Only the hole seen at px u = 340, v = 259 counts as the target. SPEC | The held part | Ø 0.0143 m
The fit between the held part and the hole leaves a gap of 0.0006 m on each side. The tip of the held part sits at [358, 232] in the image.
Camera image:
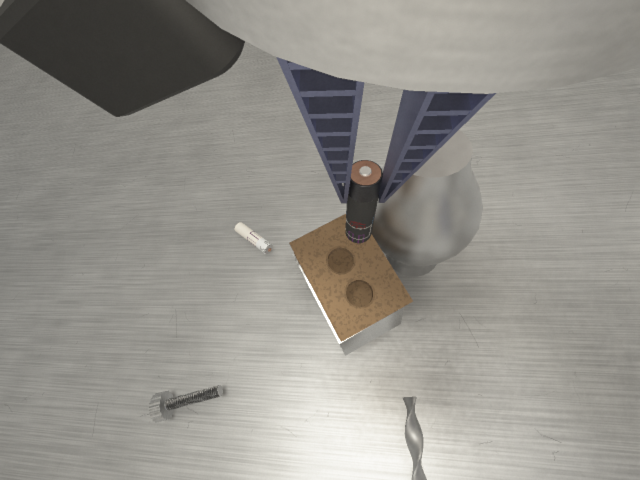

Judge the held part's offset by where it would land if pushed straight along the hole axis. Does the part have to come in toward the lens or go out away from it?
in

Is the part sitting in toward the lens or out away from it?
out

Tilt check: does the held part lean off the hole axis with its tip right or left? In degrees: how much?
Right, 3.3°

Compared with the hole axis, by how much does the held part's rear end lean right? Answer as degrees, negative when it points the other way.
-3.3

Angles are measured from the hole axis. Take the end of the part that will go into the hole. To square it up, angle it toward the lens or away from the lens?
Away from the lens

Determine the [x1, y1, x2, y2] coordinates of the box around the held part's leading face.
[345, 221, 371, 243]

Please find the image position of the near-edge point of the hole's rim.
[338, 272]

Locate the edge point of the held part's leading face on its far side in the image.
[360, 221]

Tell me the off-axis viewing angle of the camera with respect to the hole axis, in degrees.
13.6°

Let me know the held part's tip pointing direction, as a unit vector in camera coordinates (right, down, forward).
[0.05, 0.47, 0.88]

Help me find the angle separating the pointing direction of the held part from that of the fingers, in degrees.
9.6°

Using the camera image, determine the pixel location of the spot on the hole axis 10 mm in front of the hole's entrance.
[341, 255]

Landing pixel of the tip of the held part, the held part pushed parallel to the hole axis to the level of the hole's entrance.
[356, 240]
